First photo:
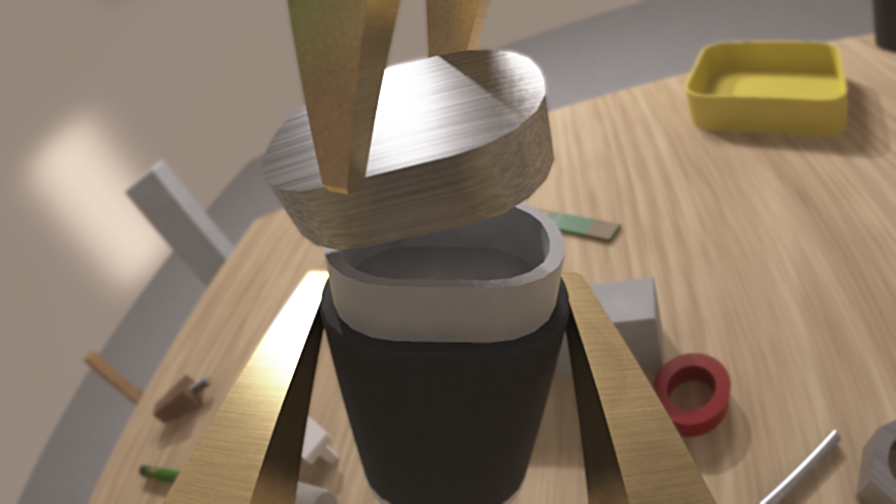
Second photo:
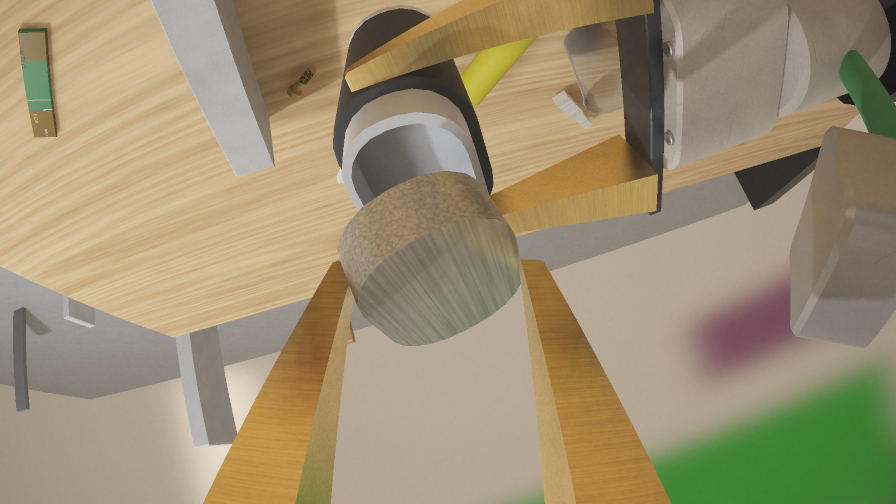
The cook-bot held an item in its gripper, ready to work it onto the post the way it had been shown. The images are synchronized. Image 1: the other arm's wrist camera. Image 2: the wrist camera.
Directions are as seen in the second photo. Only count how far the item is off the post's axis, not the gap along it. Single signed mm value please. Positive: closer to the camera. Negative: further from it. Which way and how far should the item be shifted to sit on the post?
6
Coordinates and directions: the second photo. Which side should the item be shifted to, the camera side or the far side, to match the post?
The camera side, 6 mm.
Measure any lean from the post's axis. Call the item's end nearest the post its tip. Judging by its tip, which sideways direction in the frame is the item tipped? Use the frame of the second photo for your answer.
Left
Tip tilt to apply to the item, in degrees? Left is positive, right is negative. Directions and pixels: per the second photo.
-16°
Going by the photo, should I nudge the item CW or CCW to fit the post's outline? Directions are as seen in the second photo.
Nudge it 2° CW.
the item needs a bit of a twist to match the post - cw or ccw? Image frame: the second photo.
cw
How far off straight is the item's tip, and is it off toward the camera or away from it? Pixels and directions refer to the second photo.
11°, toward the camera
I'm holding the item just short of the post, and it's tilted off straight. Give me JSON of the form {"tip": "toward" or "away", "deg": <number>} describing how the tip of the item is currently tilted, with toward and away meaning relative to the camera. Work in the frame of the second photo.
{"tip": "toward", "deg": 11}
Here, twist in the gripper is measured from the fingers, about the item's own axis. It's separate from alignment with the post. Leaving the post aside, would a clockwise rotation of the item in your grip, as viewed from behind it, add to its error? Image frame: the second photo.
No
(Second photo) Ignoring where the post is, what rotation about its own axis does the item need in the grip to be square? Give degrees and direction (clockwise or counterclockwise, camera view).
15° clockwise
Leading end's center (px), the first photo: (417,168)
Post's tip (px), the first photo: (444,234)
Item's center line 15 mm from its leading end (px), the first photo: (395,109)
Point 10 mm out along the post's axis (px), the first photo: (444,194)
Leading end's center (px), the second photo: (426,248)
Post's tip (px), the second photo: (421,196)
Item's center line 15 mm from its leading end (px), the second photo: (449,292)
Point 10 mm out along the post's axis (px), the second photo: (424,218)
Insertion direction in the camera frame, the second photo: [-0.12, -0.70, 0.70]
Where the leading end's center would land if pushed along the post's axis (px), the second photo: (421,212)
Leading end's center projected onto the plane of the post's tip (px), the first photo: (420,230)
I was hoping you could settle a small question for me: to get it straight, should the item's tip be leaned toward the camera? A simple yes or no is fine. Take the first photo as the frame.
Yes
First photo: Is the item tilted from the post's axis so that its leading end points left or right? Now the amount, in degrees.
Right, 15°
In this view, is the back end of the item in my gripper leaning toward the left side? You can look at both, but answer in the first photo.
Yes
